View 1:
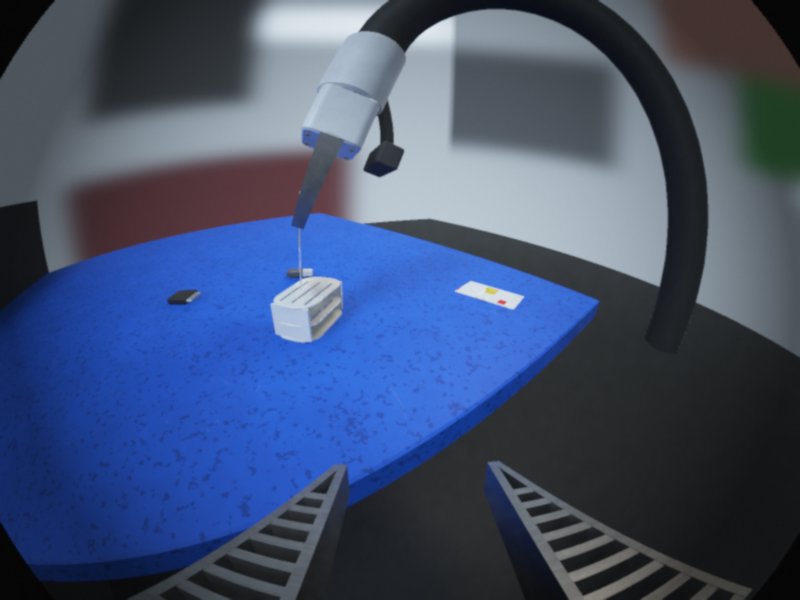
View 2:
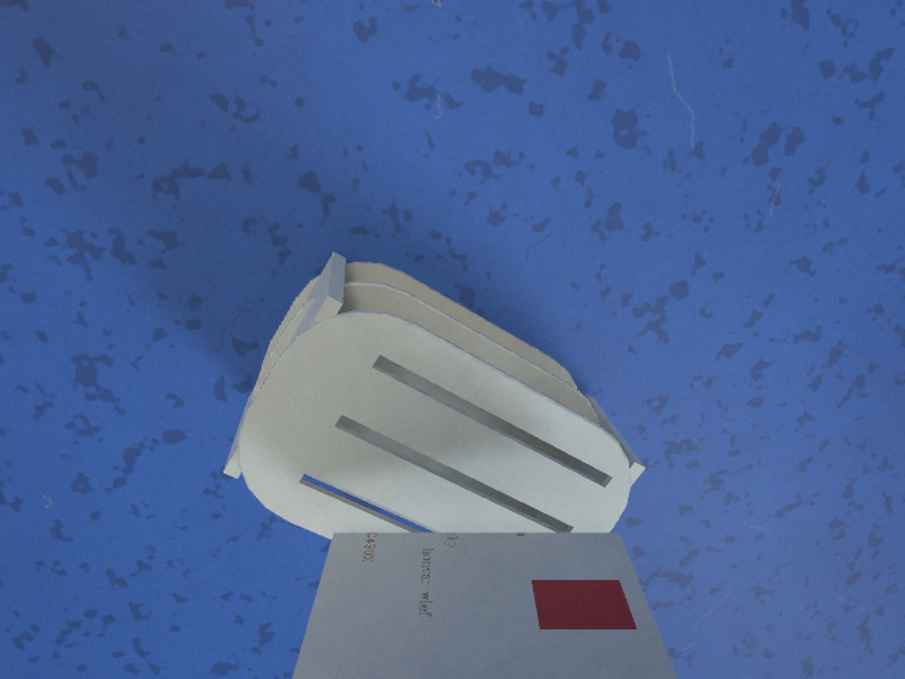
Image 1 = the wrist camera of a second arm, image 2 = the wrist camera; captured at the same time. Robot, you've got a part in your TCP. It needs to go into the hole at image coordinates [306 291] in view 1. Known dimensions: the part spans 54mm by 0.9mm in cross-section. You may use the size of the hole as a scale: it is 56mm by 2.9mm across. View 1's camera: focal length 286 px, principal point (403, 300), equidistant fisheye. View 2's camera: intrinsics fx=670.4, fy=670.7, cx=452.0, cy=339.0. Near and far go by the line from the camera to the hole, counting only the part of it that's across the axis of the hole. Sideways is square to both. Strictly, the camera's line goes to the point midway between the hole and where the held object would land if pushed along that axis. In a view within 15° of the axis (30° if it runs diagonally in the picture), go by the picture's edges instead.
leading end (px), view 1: (300, 282)
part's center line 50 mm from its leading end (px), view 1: (299, 231)
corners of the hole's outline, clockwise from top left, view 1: (290, 302), (318, 282), (321, 282), (293, 303)
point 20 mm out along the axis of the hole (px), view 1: (305, 272)
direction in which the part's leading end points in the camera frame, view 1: [-0.04, 0.96, 0.28]
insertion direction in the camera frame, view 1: [-0.04, 0.91, 0.41]
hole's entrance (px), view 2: (461, 479)
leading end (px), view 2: (476, 533)
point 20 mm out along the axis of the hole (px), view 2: (477, 543)
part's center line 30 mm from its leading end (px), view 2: (483, 654)
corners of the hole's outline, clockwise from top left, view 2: (341, 414), (574, 527), (566, 537), (334, 426)
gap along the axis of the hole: 10.5 mm
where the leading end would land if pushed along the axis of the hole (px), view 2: (468, 501)
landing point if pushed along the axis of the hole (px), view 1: (301, 292)

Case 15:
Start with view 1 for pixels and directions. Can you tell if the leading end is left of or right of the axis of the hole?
left

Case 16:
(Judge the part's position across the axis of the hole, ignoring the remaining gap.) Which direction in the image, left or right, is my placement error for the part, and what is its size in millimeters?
Left, 5.2 mm

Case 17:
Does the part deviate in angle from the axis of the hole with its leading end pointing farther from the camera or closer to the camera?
closer

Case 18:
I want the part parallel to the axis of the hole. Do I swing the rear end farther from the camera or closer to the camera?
closer

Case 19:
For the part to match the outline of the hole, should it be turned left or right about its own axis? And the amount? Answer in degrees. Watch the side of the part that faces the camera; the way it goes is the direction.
left, 32 degrees

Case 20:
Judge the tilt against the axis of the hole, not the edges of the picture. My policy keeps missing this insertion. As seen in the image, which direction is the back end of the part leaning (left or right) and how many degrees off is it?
Right, 3 degrees

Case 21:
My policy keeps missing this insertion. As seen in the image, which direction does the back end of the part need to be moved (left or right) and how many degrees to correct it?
Left, 3 degrees

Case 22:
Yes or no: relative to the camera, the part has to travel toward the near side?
No

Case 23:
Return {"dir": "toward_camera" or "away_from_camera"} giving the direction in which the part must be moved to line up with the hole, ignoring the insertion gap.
{"dir": "away_from_camera"}
